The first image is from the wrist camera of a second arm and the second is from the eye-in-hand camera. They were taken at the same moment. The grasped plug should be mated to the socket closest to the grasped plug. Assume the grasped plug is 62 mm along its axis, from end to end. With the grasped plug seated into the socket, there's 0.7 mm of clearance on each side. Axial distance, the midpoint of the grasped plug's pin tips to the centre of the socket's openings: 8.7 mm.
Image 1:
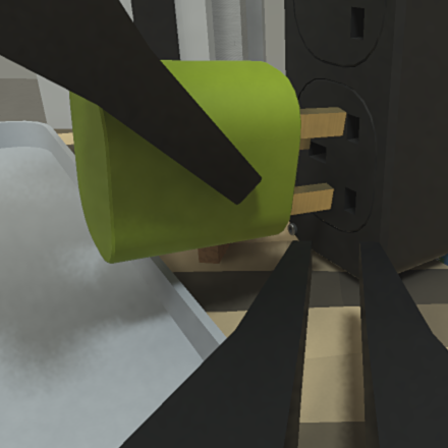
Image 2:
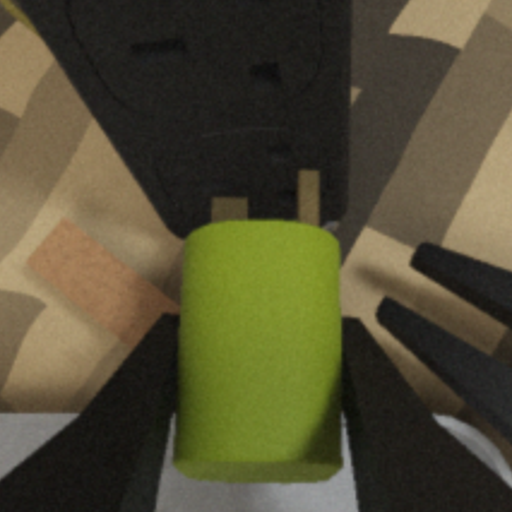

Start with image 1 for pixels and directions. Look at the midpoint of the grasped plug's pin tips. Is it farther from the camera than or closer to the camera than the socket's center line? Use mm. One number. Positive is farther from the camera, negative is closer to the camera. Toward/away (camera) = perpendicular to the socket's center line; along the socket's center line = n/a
-6.2

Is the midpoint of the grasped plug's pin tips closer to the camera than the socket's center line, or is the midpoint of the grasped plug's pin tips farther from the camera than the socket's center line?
closer

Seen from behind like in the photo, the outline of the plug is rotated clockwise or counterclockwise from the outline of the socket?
clockwise

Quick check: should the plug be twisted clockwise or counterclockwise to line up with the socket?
counterclockwise

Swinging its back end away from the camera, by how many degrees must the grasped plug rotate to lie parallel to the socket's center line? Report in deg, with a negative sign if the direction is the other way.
-3

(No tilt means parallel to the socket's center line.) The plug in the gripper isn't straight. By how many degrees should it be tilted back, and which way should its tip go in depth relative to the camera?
3°, tip away from the camera

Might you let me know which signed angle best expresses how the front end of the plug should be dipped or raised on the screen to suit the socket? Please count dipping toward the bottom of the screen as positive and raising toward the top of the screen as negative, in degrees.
-5°

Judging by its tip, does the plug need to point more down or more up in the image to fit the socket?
up

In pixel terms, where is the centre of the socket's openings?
(331, 158)

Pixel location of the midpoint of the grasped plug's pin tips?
(317, 146)

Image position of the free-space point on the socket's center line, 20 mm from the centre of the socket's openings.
(276, 169)

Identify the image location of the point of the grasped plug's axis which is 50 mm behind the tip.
(143, 162)

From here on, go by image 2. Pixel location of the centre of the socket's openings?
(245, 181)

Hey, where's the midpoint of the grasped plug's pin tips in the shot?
(262, 201)

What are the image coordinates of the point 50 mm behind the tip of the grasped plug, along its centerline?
(258, 414)

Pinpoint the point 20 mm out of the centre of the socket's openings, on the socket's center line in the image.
(251, 258)

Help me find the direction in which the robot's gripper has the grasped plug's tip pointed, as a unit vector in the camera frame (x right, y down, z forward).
[0.02, -0.96, 0.28]

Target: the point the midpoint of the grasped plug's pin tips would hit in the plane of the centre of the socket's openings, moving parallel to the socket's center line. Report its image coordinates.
(260, 167)

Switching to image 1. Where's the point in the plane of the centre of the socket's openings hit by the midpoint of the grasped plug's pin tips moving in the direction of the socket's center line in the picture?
(341, 142)
